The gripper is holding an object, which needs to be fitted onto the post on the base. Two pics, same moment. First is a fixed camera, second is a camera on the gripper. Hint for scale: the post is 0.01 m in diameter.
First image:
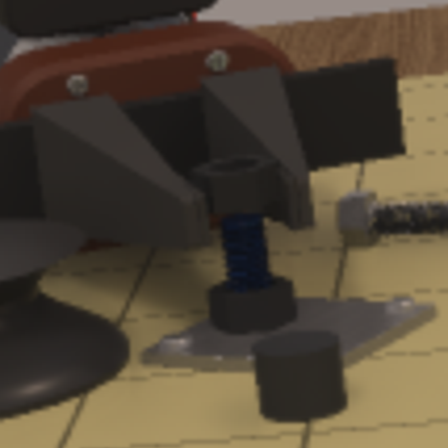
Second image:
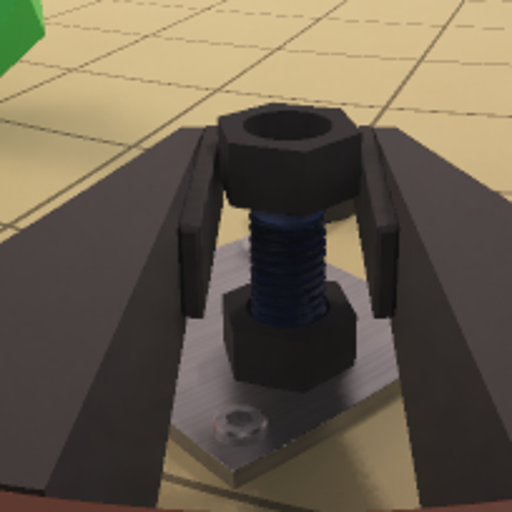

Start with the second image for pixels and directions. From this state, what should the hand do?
It's lined up and straight, so push it straight on.
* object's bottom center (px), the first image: (239, 204)
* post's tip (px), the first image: (241, 218)
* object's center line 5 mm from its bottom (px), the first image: (236, 181)
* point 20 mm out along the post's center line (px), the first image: (229, 125)
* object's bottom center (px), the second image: (287, 187)
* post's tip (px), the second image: (287, 209)
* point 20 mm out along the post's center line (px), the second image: (287, 59)
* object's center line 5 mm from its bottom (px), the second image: (287, 151)
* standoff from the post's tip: 3.0 mm
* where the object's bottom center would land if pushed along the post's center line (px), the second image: (288, 209)
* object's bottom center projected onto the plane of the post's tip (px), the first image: (240, 218)
